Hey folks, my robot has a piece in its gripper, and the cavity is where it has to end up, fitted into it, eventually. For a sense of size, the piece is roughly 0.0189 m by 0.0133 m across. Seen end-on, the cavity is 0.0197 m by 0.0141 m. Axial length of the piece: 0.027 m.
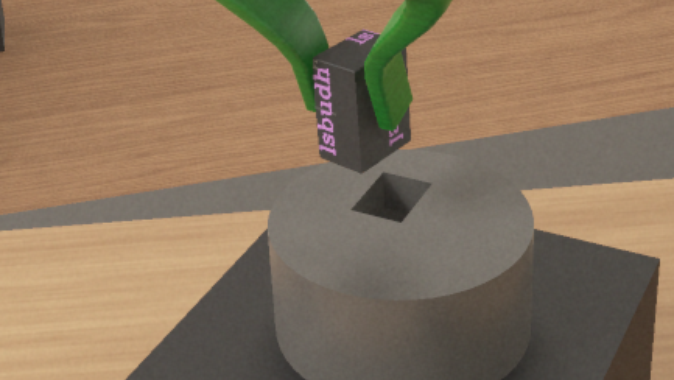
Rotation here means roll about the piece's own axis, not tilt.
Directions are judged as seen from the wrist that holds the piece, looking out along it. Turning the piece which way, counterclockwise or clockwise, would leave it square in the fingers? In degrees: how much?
counterclockwise, 11 deg
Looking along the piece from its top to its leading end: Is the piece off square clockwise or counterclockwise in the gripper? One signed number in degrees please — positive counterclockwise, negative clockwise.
-11
